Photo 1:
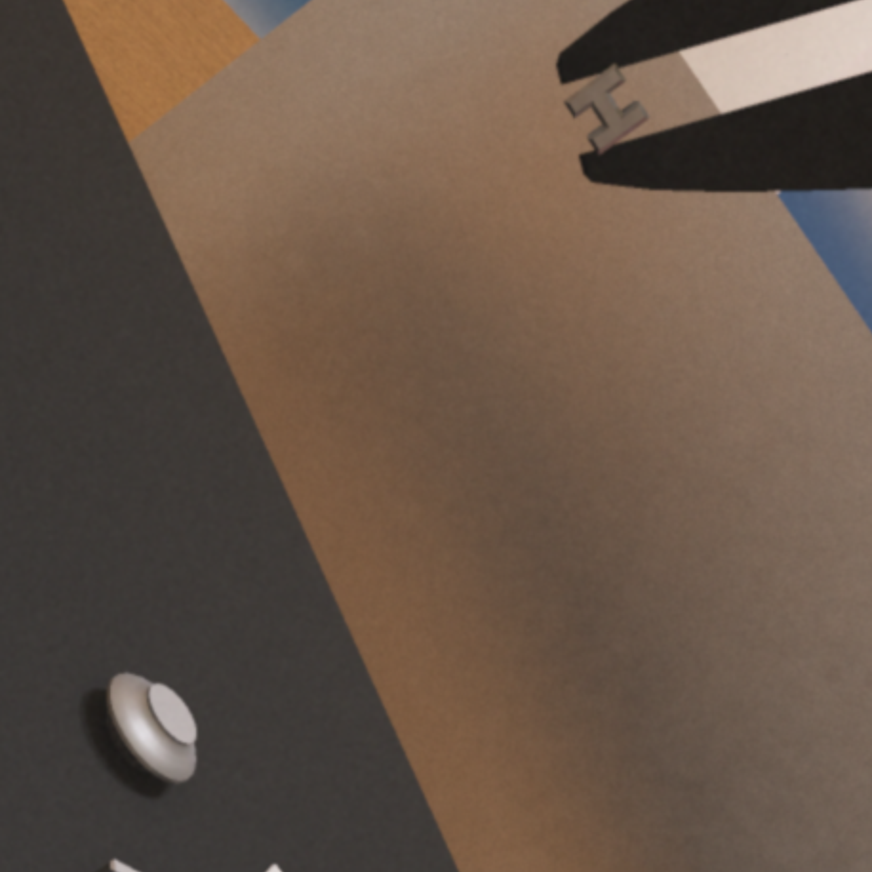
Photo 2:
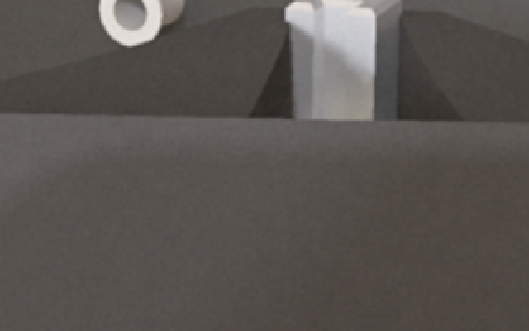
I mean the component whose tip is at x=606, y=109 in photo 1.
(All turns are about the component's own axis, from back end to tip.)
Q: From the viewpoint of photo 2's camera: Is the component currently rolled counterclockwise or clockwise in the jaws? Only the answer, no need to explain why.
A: Clockwise
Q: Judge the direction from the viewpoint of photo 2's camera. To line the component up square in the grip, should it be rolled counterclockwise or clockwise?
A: Counterclockwise
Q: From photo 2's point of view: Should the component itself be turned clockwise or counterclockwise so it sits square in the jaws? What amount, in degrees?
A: 20 degrees counterclockwise
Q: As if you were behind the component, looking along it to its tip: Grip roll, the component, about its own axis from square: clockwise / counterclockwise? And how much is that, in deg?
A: 20 degrees clockwise
